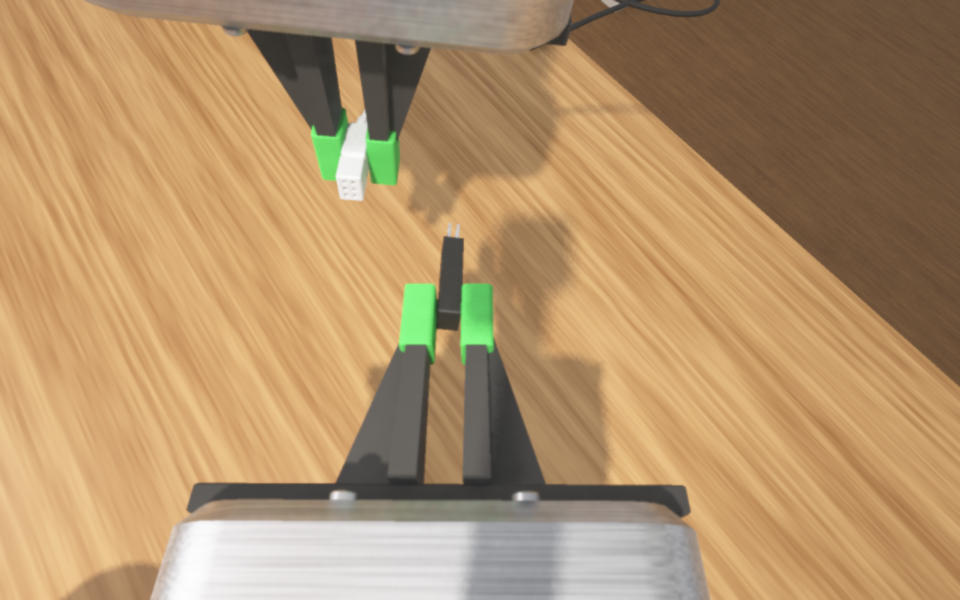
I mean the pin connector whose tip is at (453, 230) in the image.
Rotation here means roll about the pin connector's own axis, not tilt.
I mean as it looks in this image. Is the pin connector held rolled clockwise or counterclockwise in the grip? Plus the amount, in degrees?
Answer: clockwise, 8.7°
